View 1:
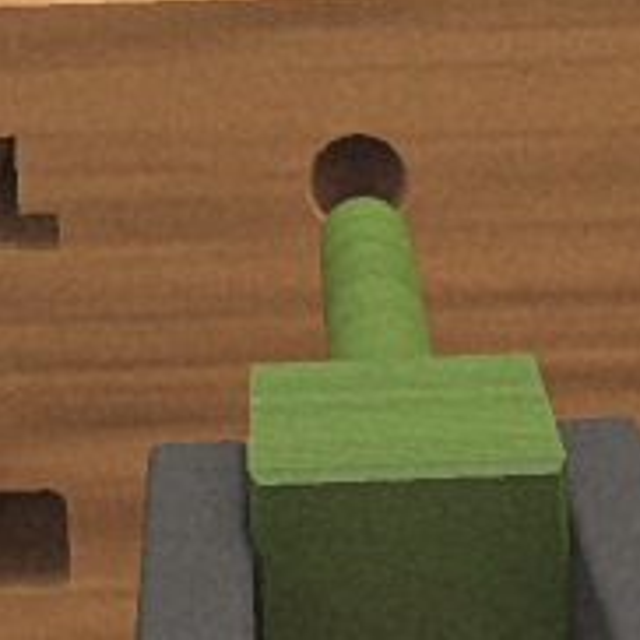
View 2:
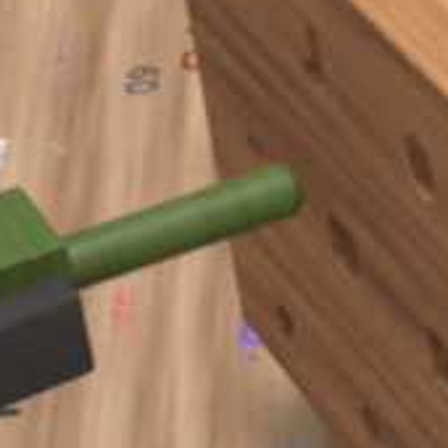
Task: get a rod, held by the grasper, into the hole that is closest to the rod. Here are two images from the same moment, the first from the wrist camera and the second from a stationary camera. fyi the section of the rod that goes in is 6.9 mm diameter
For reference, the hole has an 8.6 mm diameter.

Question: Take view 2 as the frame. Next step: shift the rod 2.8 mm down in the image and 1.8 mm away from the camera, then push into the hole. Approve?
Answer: Yes. It's already straight, so go ahead.
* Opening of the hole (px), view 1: (358, 183)
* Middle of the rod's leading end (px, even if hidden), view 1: (363, 236)
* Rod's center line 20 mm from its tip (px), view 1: (381, 377)
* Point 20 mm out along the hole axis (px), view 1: (368, 302)
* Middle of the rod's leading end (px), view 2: (294, 186)
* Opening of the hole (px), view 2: (418, 166)
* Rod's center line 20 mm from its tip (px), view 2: (145, 237)
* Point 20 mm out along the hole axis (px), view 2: (273, 218)
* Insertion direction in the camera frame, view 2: [0.90, -0.32, 0.30]
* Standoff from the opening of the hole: 16.5 mm
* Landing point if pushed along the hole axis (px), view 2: (414, 143)
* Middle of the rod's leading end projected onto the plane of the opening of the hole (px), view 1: (356, 145)
